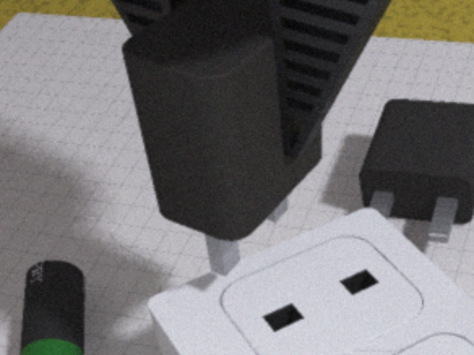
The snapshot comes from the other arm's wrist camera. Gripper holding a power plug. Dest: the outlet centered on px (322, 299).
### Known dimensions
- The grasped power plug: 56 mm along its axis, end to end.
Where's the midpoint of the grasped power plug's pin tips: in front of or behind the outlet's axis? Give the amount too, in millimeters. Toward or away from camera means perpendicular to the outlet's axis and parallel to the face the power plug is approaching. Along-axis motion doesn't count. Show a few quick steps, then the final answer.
Leading end at [251, 240], outlet at [322, 299]
Gap along the axis ≈ 8.9 mm
Pushed straight in, it lands at [254, 266]
Its miss has a component of 37.4 px away from the viewer
Scale that way ≈ 2.82 px/mm
Offset = 37.4 / 2.82 = 13.3 mm
Final answer: 13.3 mm behind
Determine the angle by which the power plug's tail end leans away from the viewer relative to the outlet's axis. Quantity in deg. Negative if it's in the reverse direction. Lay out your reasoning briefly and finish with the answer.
If it were straight, the power plug would be seen about 49° from end-on
It's seen about 49° from end-on
Its tail end leans 49 - 49 = 0°
Final answer: 0
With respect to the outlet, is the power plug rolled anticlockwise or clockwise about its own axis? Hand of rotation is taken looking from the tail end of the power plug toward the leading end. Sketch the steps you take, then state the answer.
Across its leading end, its midline runs from [244, 237] to [258, 242]
Matched to the outlet, that would run from [247, 235] to [255, 244]
So it's rolled about 29° anticlockwise
Final answer: anticlockwise
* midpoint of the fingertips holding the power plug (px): [243, 132]
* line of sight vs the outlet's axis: 44°
